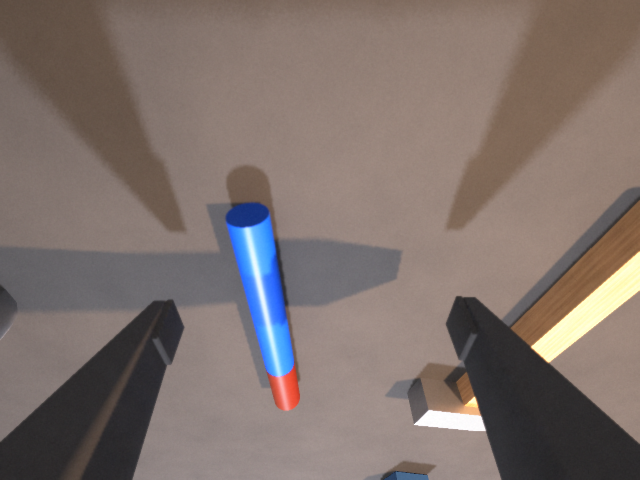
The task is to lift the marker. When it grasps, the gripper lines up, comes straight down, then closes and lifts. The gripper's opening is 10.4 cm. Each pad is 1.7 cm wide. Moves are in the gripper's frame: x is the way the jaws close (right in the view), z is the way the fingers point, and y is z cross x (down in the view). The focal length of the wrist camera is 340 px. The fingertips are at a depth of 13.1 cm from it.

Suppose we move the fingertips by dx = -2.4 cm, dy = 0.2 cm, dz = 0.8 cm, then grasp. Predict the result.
The fingers miss it, and close on air.

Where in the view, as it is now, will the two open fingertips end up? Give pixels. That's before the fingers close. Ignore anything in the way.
[127, 300] and [384, 297]
